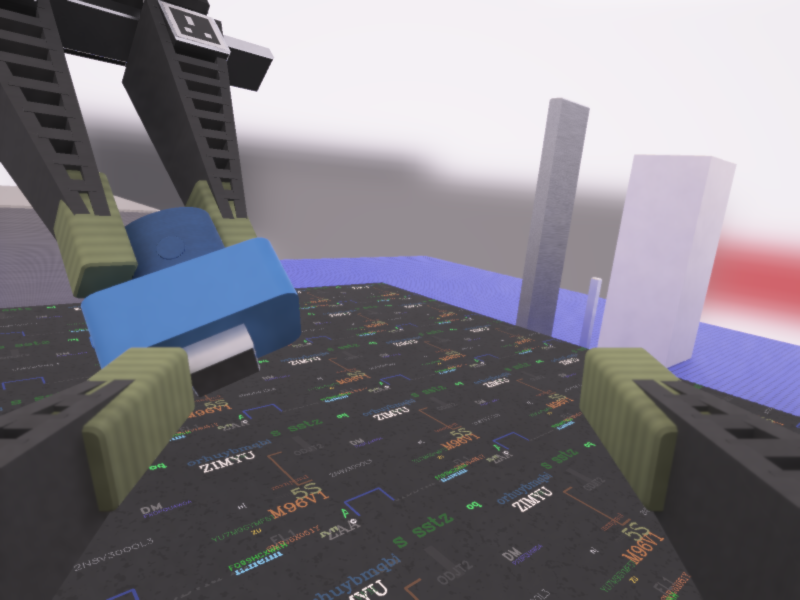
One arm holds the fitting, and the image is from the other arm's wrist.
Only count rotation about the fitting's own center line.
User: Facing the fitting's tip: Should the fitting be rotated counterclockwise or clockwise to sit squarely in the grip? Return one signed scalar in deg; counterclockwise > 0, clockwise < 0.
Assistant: -29
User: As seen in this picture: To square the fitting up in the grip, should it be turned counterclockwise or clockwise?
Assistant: clockwise
